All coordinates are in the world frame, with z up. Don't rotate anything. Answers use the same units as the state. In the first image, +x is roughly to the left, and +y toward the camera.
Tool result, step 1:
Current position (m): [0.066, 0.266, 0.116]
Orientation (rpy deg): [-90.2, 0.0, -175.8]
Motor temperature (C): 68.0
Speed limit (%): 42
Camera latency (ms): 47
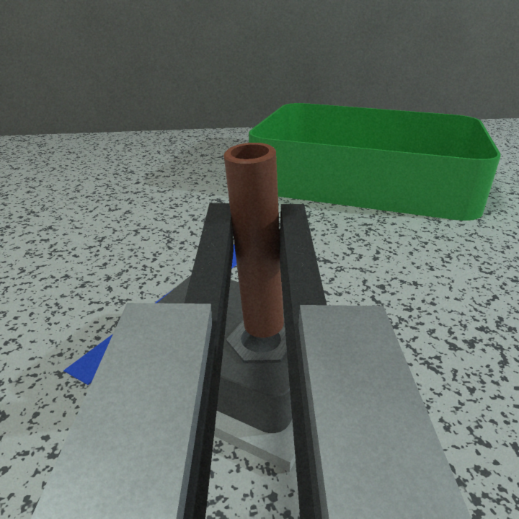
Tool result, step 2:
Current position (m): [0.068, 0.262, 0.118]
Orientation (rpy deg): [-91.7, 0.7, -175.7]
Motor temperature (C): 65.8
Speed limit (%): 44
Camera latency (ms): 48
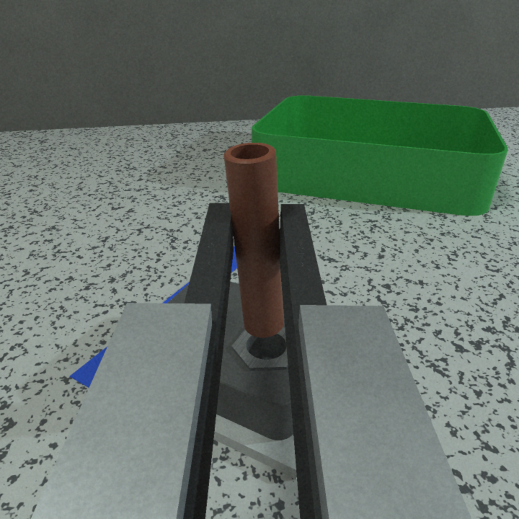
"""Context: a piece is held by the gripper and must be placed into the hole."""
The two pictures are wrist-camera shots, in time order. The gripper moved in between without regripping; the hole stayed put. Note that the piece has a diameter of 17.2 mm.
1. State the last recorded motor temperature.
65.8 C
